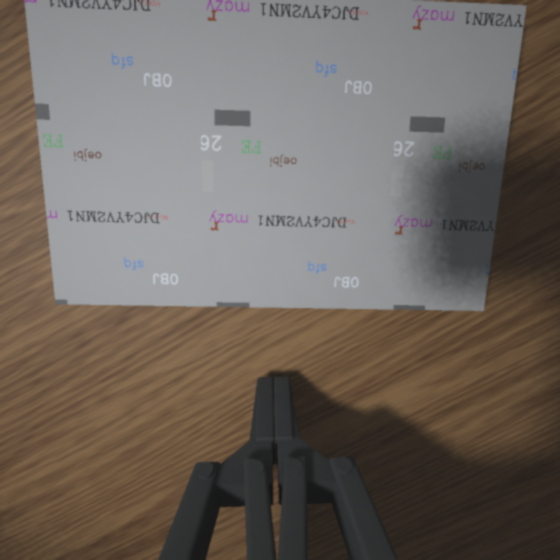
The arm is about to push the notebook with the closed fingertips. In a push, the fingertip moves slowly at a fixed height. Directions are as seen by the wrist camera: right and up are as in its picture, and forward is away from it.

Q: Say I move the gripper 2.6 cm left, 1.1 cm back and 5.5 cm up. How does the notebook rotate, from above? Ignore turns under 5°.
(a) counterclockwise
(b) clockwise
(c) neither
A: b

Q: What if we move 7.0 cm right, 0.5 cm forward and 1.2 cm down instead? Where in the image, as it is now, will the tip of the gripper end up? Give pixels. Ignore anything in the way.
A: (440, 413)
